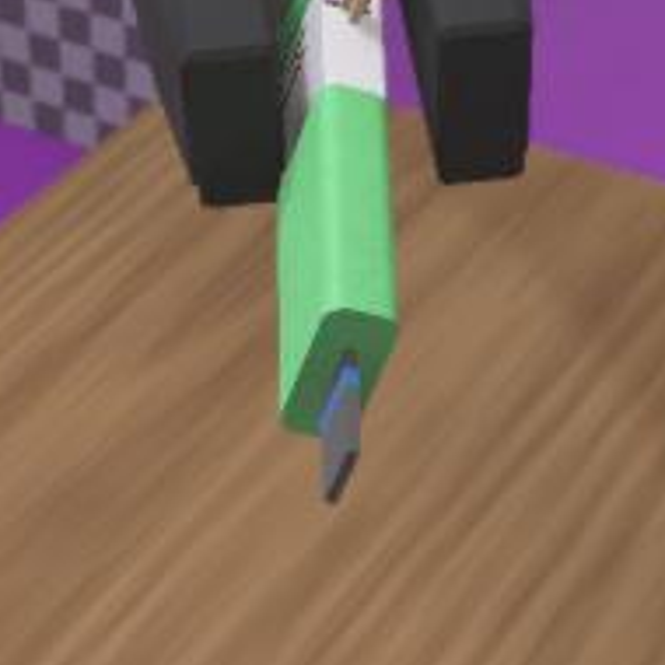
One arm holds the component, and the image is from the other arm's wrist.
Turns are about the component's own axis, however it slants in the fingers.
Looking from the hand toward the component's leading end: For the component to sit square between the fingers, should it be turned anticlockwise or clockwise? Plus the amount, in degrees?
clockwise, 20°
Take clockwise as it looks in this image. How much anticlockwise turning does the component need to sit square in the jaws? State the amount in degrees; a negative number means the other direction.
20
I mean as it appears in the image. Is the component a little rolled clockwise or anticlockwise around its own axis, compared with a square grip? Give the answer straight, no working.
clockwise
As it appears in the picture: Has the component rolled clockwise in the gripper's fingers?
yes
